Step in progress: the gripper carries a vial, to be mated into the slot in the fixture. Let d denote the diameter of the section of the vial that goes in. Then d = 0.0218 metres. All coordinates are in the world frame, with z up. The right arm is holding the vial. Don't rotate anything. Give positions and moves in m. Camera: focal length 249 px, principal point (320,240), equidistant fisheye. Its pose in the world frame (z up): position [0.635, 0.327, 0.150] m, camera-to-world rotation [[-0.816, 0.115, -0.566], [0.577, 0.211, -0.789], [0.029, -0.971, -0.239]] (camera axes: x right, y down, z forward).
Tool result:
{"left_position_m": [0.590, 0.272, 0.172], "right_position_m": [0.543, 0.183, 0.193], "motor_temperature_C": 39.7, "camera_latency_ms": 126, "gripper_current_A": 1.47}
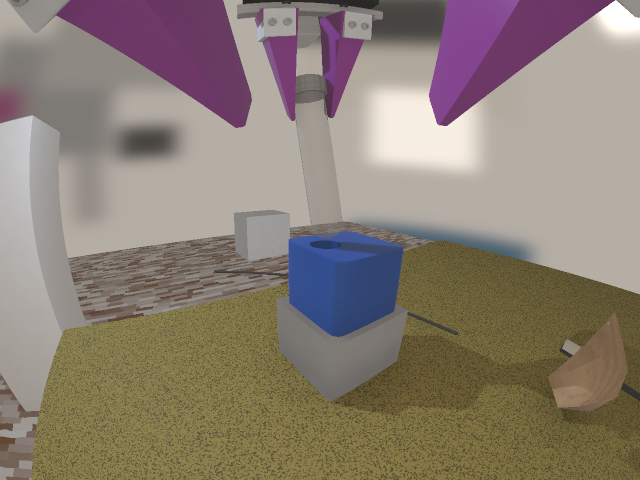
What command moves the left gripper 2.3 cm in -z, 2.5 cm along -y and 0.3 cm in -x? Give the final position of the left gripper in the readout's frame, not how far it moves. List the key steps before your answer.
Now at [0.590, 0.272, 0.172]
Move by [-0.003, -0.025, -0.023]
x: 0.590 - 0.003 = 0.587
y: 0.272 - 0.025 = 0.247
z: 0.172 - 0.023 = 0.149
Final answer: [0.587, 0.247, 0.149]
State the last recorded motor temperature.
39.7 C
